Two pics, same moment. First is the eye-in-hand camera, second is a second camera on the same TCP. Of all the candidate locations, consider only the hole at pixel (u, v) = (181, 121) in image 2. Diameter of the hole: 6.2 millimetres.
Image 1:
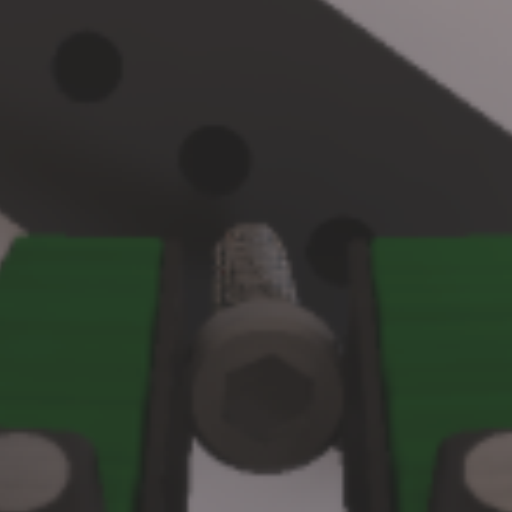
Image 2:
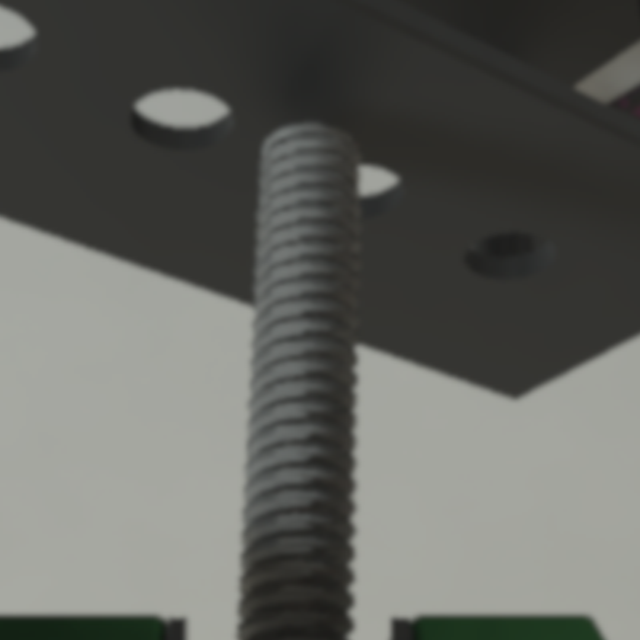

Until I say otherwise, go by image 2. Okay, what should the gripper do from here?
Swing the gripped part's tail end 2.0° right, pivoting on its tip. Shift the gripped part 7.8 mm left. Then push it straight in.
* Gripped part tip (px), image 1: (249, 256)
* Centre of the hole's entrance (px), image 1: (342, 252)
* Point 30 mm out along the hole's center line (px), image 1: (369, 332)
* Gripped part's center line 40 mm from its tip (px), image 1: (266, 394)
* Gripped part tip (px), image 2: (311, 149)
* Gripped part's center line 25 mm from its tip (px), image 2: (298, 552)
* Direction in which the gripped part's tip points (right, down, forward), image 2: [0.03, -0.80, 0.60]
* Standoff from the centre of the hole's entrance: 2.1 mm
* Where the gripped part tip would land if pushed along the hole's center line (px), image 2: (310, 121)
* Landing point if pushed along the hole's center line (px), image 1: (250, 251)
